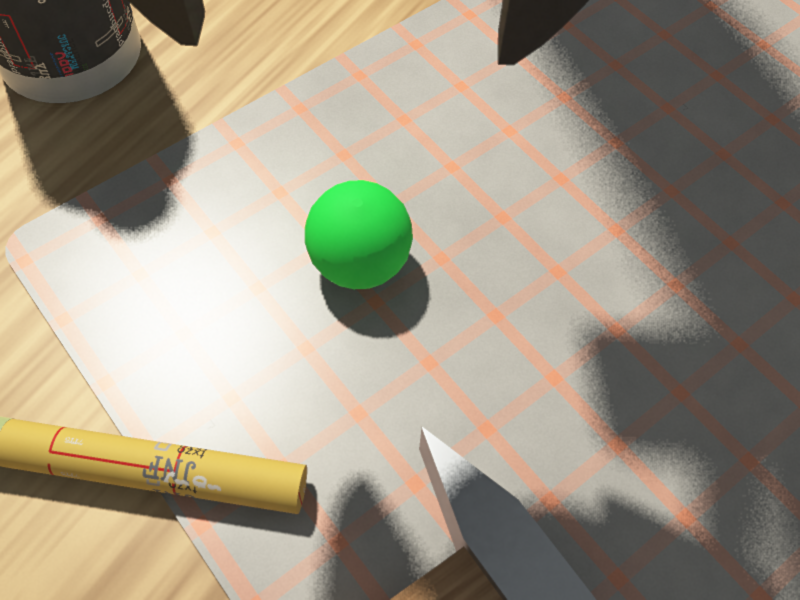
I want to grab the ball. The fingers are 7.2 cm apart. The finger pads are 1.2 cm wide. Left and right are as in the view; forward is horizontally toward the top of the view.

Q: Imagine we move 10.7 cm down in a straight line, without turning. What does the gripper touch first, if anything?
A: Nothing
